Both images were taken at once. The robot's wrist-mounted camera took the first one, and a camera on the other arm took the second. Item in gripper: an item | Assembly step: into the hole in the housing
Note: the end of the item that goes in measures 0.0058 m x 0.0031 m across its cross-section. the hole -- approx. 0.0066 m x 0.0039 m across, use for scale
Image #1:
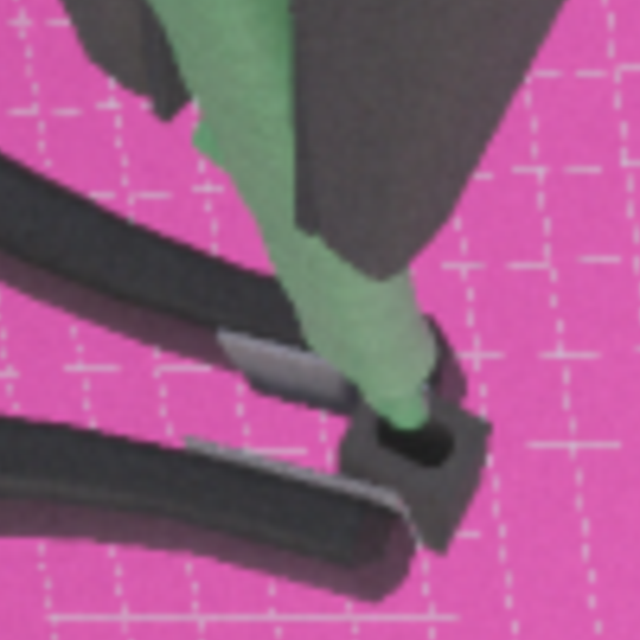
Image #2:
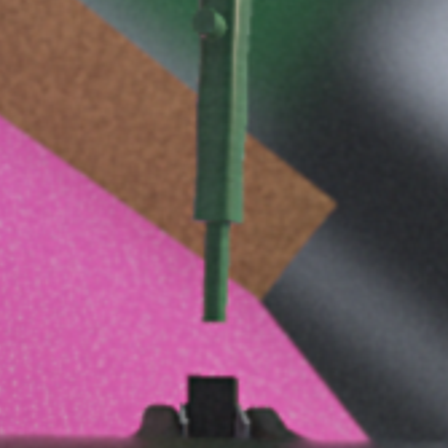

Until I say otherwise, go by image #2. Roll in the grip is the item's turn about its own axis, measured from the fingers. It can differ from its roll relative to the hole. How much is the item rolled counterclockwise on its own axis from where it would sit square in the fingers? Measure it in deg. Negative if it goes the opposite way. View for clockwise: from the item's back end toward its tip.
0
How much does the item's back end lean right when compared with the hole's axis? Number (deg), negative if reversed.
-1
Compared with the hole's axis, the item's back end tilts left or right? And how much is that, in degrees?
1 degree left
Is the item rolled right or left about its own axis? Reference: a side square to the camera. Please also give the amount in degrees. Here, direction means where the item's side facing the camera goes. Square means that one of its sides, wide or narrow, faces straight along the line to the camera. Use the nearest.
Hard to tell from this view: probably between 34 degrees left and 1 degree right. I'd look again from closer, or from another side.
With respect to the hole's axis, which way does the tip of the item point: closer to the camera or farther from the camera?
Farther
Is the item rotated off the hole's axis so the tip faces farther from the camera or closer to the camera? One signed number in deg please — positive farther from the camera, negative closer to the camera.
+8
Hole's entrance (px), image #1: (414, 436)
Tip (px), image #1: (395, 399)
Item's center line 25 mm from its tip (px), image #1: (353, 298)
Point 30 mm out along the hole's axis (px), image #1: (420, 344)
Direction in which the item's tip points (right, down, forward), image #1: [0.12, 0.21, 0.97]
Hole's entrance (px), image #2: (213, 377)
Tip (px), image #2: (214, 323)
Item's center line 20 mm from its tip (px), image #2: (218, 196)
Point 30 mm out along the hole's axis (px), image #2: (222, 192)
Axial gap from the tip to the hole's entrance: 8.5 mm
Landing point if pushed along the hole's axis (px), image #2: (211, 376)
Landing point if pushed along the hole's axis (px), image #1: (394, 424)
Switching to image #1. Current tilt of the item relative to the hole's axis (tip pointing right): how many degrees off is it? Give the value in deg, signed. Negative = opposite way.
+7
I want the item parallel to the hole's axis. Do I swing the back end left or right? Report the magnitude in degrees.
7 degrees right
